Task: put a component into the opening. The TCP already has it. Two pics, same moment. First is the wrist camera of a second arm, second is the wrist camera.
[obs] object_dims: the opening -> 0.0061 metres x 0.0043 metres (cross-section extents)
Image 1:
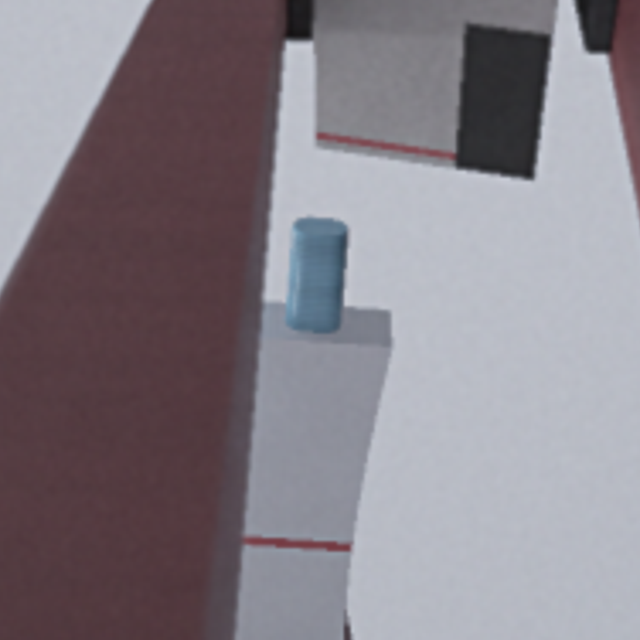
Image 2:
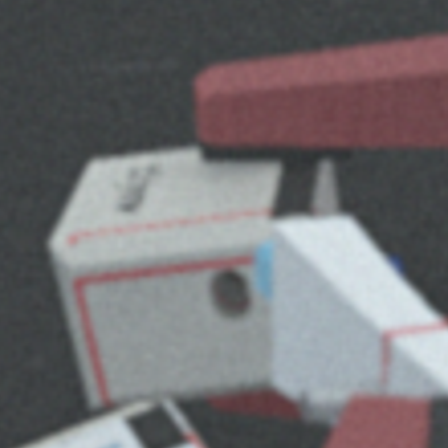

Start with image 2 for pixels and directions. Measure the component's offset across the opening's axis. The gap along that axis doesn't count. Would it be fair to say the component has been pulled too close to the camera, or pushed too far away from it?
pulled
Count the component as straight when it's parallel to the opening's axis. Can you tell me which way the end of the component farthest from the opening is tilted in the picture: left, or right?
Right
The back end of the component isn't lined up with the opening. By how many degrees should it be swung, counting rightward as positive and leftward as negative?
-23.1°
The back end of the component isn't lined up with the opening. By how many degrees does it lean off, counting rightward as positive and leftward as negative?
+23.1°
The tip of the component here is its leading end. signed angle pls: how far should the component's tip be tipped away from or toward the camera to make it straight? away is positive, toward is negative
-9.4°
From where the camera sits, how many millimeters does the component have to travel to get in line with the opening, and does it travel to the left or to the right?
3 mm, to the left
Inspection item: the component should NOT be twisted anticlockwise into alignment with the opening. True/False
False
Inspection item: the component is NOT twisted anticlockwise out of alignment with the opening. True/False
True
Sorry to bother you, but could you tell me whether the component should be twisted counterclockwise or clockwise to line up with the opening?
Counterclockwise
